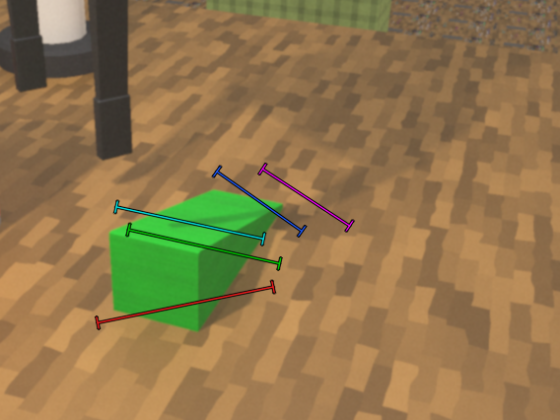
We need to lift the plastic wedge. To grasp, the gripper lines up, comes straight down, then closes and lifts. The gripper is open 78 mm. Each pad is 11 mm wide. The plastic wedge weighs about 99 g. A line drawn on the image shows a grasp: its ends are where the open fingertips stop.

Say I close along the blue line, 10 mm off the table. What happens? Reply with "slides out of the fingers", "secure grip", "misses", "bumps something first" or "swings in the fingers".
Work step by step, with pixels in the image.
Open fingertips: (216, 171) and (301, 231)
Way in: clear.
The fingers overlap it by 2 mm from their tips.
They meet a corner or a slope.
That's too steep for friction to hold.
Answer: slides out of the fingers
